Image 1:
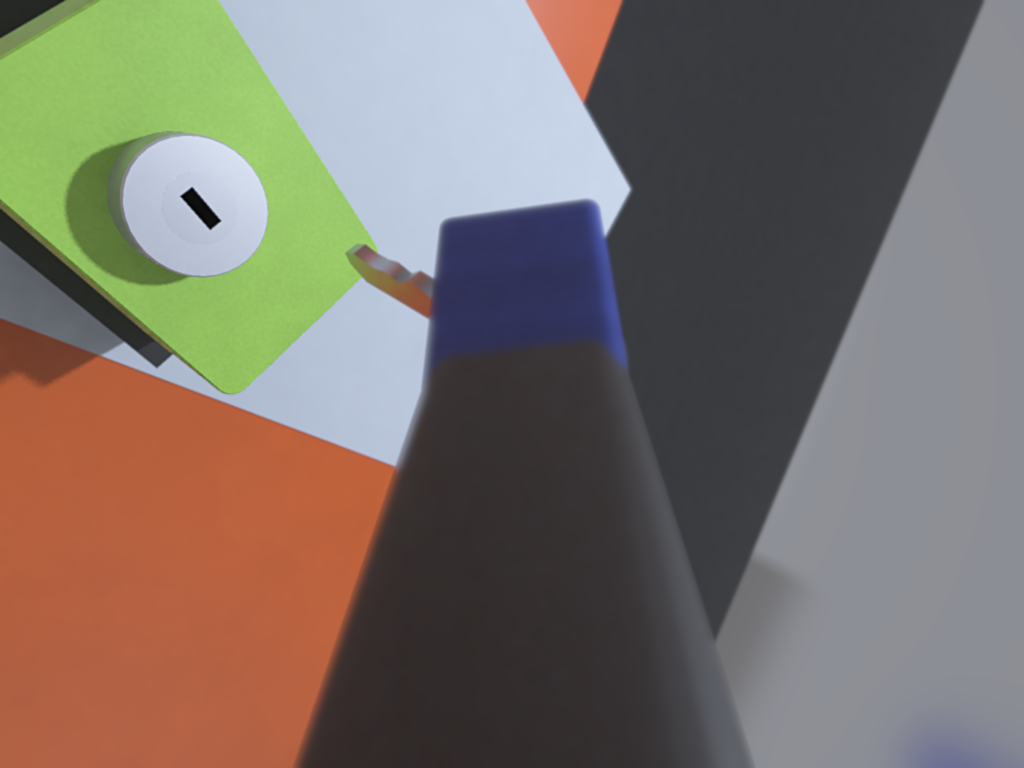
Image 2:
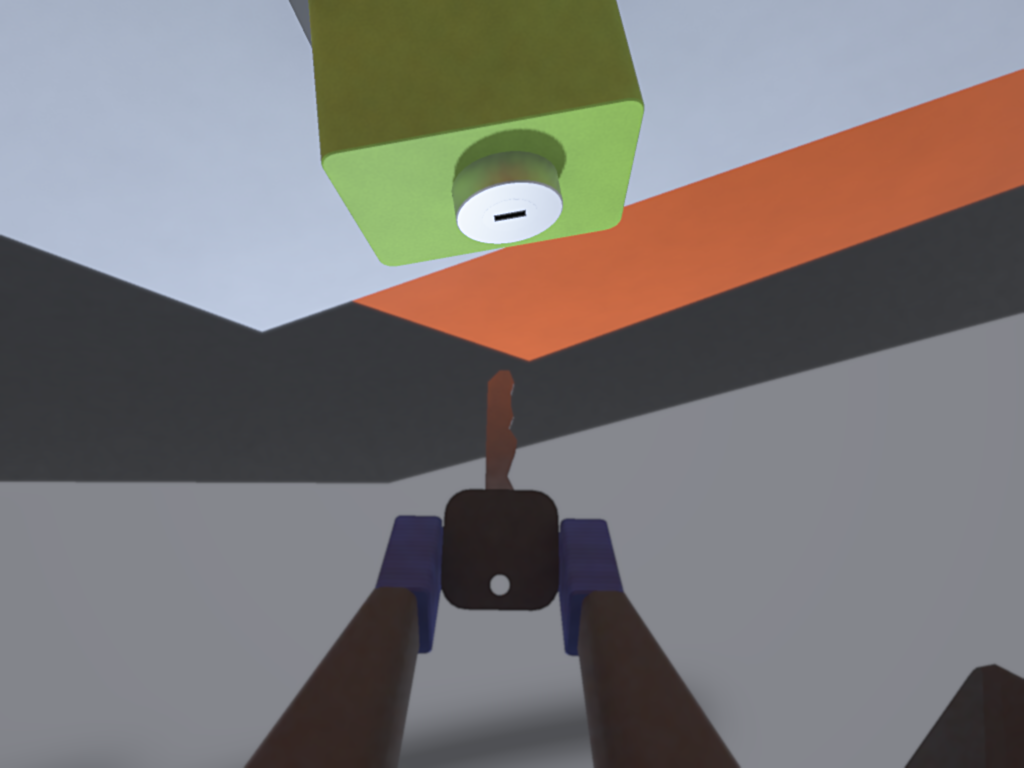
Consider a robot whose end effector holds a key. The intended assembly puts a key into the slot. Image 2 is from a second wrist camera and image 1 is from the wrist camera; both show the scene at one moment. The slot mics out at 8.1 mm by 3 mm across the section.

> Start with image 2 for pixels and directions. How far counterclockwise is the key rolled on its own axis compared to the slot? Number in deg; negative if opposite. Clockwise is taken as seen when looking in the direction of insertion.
-5
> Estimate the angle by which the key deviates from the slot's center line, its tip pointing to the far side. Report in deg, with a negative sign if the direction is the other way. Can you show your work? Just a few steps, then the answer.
If it were straight, the key would be seen about 73° from end-on
It's seen about 71° from end-on
Its rear end leans 73 - 71 = 2° to the near side, so its tip points to the far side
=> +2
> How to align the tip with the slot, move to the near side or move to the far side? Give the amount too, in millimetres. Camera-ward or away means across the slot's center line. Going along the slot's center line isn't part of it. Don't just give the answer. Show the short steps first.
Image 2: tip at [504, 372], slot at [510, 215]
Image 1: tip at [353, 253], slot at [201, 208]
Let g be the gap along the axis, d the offset away from image 2's camera, and s the offset to the right in image 2
s ≈ -7.8 mm
In image 2 it looks 35.6 mm out along the axis: 0.85 g + 0.53 d + 0.02 s = 35.6
In image 1 it looks -1.1 mm across the axis (down is positive): -0.83 d - 0.55 s = -1.1
Solving: g = 38.0 mm, d = 6.5 mm
=> Near side, 6.5 mm
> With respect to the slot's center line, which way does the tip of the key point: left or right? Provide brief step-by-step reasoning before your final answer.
Tip at [504, 372]
50 mm back along its center line: [499, 592]
If it were straight, that would be at [539, 588]
The difference has a component of 39.2 px left
At about 4.61 px/mm, that's 39.2 / 4.61 = 8.5 mm
Its rear end leans asin(8.5 / 50) = 10° that way, so its tip points right
=> Right
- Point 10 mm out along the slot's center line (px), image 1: [222, 216]
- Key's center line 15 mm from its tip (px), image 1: [411, 286]
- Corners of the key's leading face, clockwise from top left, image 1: [344, 252], [357, 243], [362, 254], [350, 263]
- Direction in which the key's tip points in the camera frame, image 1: [-0.74, -0.45, 0.50]
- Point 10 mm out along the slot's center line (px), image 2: [516, 251]
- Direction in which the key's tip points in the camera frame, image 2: [0.02, -0.95, 0.31]
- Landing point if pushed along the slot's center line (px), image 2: [482, 234]
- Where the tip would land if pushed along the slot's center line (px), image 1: [252, 220]
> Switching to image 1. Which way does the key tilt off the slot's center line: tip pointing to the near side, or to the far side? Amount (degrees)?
Near side, 7°
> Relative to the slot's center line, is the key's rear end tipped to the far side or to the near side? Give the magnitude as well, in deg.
Far side, 7°
